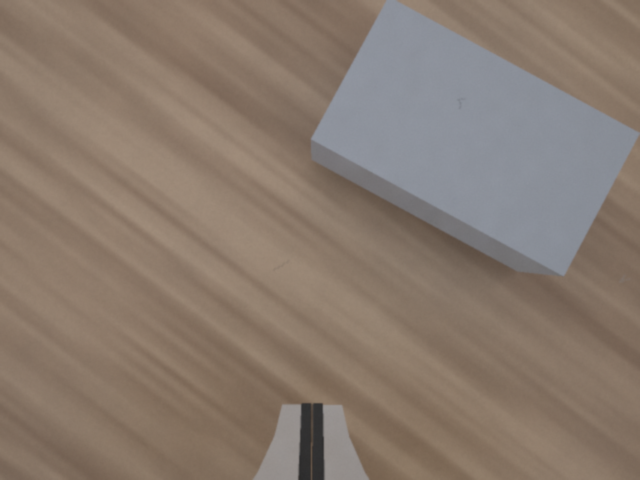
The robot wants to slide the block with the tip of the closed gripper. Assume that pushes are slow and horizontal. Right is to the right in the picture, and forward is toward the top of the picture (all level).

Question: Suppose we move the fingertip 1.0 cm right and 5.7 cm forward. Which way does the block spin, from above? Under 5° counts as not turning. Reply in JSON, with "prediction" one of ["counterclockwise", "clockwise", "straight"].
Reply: {"prediction": "clockwise"}
